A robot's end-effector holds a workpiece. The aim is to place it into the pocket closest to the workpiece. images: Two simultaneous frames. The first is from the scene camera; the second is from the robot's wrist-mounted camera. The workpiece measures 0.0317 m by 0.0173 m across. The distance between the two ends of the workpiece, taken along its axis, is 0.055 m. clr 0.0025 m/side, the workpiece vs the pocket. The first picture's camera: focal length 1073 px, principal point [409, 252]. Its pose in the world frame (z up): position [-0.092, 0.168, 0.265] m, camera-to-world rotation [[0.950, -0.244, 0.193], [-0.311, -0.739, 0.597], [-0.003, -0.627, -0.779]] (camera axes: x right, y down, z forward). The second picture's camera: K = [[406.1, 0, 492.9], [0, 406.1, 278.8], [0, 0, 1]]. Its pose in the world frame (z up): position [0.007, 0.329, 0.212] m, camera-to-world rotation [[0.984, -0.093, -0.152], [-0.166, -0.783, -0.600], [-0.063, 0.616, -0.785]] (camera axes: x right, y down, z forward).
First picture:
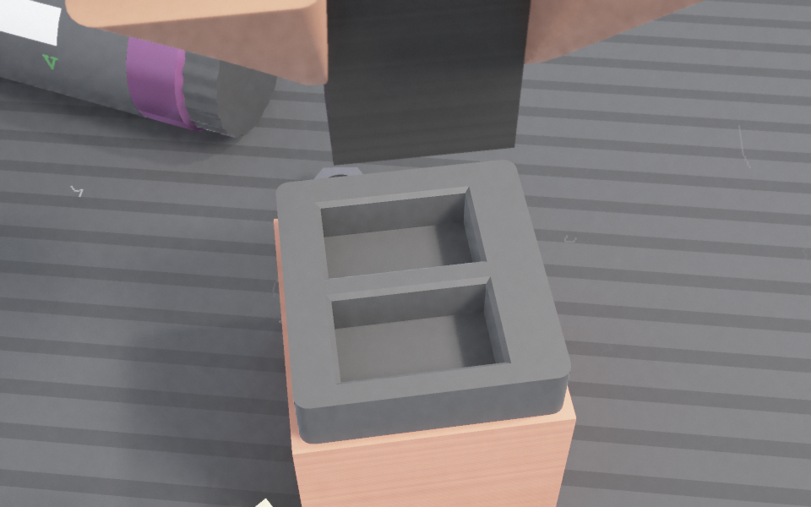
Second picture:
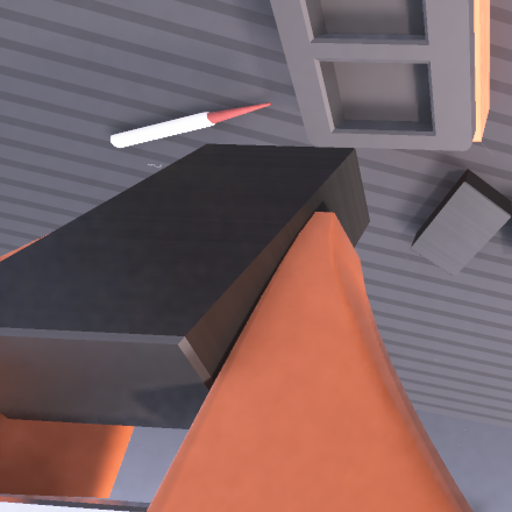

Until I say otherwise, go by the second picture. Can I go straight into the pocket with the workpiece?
Yes. It's lined up and straight, so push it straight in.
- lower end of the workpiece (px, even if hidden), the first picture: [417, 124]
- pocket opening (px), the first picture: [416, 328]
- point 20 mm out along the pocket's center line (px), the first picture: [416, 274]
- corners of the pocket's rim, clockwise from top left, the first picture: [331, 298], [486, 280], [504, 359], [340, 379]
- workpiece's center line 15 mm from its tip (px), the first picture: [418, 59]
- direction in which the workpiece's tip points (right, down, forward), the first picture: [0.00, 0.63, 0.78]
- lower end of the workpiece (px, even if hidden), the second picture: [294, 183]
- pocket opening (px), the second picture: [377, 98]
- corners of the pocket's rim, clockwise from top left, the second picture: [317, 61], [426, 64], [432, 132], [333, 129]
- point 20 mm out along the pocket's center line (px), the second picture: [359, 116]
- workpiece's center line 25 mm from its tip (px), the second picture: [230, 244]
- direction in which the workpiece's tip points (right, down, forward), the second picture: [0.06, -0.61, 0.79]
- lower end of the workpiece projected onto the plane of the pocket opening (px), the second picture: [378, 102]
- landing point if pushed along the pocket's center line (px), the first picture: [416, 333]
